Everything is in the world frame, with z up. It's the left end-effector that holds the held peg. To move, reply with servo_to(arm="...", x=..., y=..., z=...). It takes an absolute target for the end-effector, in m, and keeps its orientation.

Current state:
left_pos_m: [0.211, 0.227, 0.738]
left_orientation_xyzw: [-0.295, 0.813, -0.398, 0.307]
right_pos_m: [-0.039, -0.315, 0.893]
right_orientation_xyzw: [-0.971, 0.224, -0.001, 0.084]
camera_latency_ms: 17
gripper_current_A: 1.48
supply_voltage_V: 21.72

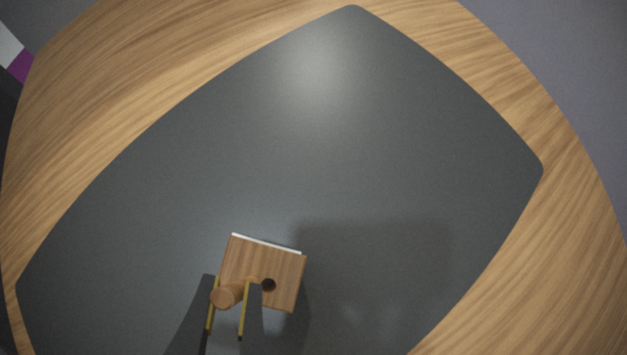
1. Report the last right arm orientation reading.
[-0.971, 0.224, -0.001, 0.084]
